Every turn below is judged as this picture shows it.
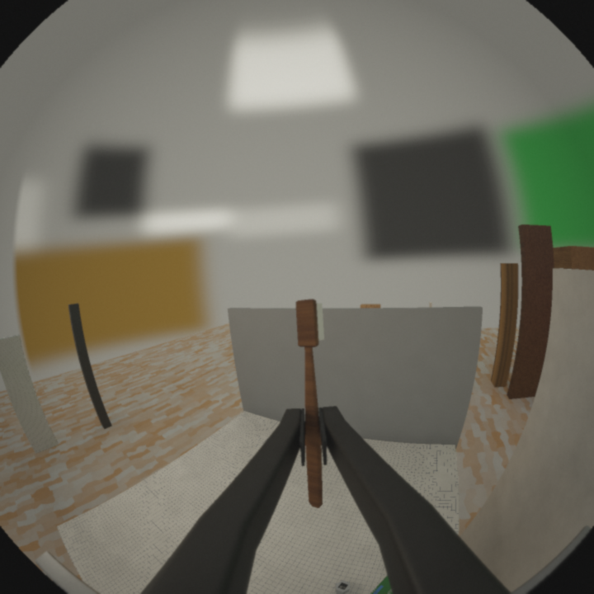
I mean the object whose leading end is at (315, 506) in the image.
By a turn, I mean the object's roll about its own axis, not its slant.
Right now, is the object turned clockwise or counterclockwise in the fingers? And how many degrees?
clockwise, 30°
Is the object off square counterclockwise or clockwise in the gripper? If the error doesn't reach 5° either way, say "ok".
clockwise
